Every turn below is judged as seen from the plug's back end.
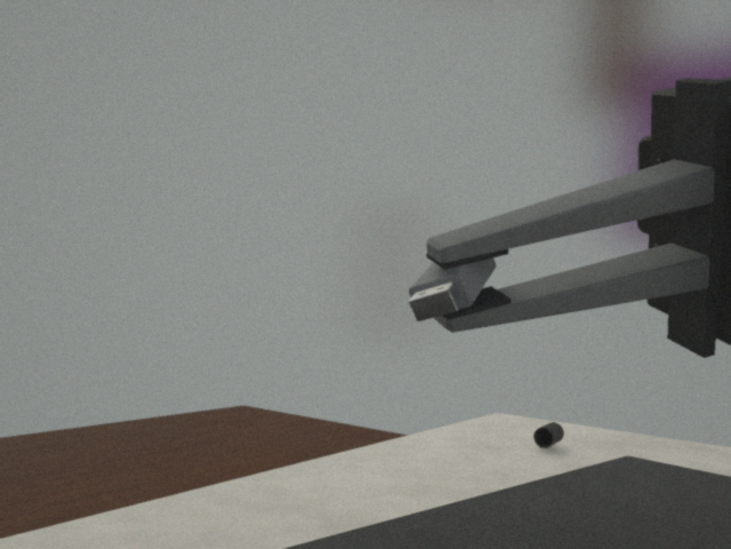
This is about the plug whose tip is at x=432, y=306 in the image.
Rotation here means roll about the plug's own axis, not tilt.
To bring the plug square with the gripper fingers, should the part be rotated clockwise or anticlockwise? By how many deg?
19.0° anticlockwise

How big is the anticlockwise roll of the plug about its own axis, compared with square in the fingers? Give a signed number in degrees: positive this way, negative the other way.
-19.0
